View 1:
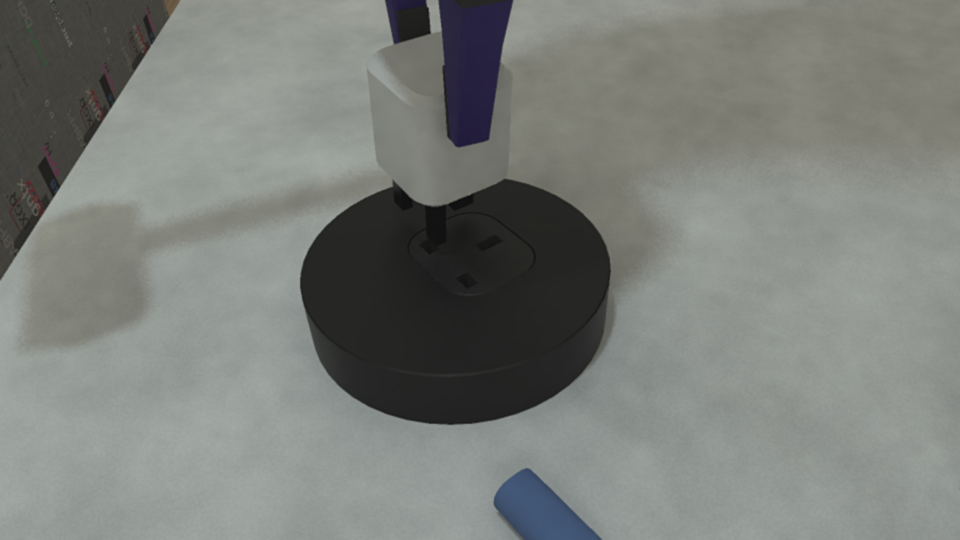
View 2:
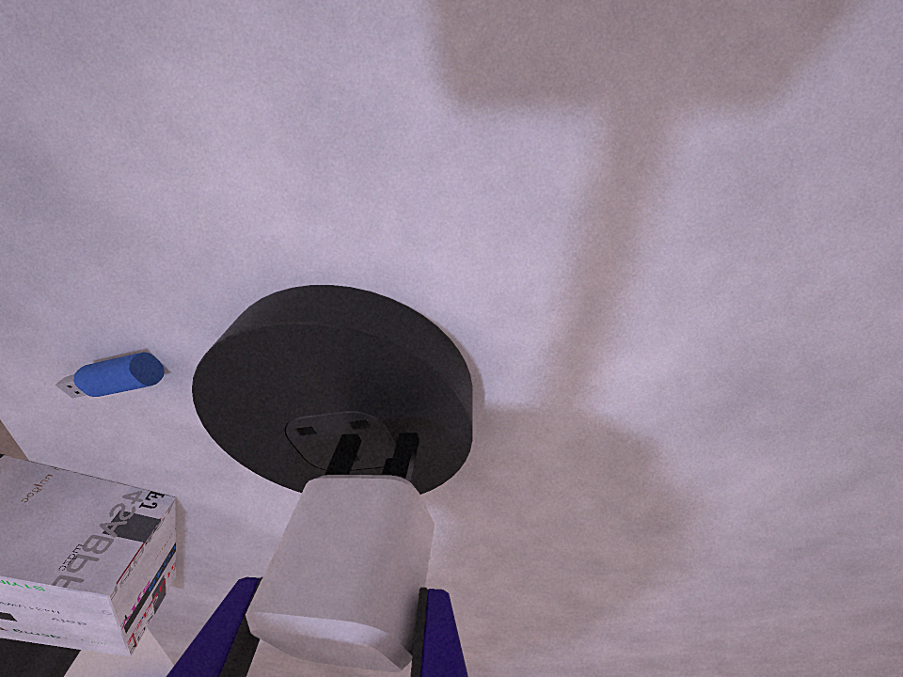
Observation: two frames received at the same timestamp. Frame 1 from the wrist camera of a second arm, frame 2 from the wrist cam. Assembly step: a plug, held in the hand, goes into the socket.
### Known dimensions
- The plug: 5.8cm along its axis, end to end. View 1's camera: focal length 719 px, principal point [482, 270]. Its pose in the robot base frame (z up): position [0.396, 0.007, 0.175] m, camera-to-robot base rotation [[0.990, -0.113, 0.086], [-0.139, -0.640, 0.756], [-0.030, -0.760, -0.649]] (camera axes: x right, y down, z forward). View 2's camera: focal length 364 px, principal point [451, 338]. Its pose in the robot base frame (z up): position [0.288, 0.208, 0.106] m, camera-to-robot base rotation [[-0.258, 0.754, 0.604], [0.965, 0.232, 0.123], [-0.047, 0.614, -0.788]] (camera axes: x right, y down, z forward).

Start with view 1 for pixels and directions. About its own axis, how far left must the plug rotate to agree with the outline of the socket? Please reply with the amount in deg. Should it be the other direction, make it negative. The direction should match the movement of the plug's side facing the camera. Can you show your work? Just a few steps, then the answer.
Across its tip, its midline runs from [414, 224] to [470, 201]
Matched to the socket, that would run from [415, 224] to [469, 200]
So it's rolled about 2° left
So: -2
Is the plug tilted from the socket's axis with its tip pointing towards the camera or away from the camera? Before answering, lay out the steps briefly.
If it were straight, the plug would be seen about 54° from end-on
It's seen about 50° from end-on
Its back end leans 54 - 50 = 4° towards the camera, so its tip points away from the camera
So: away
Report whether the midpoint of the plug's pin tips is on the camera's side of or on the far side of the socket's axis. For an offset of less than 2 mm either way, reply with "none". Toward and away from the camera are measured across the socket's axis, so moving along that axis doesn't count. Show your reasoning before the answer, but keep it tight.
View 1: tip at [442, 212], socket at [470, 251]
View 2: tip at [388, 451], socket at [343, 444]
Let g be the gap along the axis, d the offset away from view 1's camera, and s the offset to the right in view 1
s ≈ -8.7 mm
In view 1 it looks 14.0 mm out along the axis: 0.78 g + 0.63 d + 0.01 s = 14.0
In view 2 it looks 16.6 mm across the axis (right is positive): 1.0 d + 0.04 s = 16.6
Solving: g = 4.4 mm, d = 16.9 mm
So: far side
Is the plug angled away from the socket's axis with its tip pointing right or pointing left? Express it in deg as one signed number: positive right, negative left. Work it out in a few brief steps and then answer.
Tip at [442, 212]
50 mm back along its center line: [439, 84]
If it were straight, that would be at [432, 79]
The difference has a component of 7.2 px right
At about 3.3 px/mm, that's 7.2 / 3.3 = 2.2 mm
Its back end leans asin(2.2 / 50) = 3° that way, so its tip points left
So: -3
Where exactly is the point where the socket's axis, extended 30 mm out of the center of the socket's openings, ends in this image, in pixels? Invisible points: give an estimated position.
[467, 175]
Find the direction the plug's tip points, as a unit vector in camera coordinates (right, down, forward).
[-0.02, 0.72, 0.70]
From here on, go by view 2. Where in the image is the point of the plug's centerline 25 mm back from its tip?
[368, 519]
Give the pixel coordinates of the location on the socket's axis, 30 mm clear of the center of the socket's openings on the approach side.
[316, 522]
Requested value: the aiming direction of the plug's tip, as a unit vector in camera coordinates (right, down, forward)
[0.13, -0.62, 0.77]
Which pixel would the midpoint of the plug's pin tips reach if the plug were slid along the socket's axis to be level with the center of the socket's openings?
[390, 441]
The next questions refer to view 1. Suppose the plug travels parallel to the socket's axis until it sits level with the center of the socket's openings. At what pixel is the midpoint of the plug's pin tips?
[443, 222]
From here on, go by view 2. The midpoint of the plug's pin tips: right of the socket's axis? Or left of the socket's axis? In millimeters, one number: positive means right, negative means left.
17.2
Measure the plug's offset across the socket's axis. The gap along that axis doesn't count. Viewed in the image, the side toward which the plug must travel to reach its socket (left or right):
Left
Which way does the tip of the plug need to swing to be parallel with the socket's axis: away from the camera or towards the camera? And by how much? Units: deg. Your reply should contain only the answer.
2° away
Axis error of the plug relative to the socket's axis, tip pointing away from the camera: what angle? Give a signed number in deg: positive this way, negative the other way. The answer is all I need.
-2
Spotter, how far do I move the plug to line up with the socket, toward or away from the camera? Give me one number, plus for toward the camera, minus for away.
-8.2 mm
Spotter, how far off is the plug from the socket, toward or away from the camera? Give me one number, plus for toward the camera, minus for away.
+8.2 mm
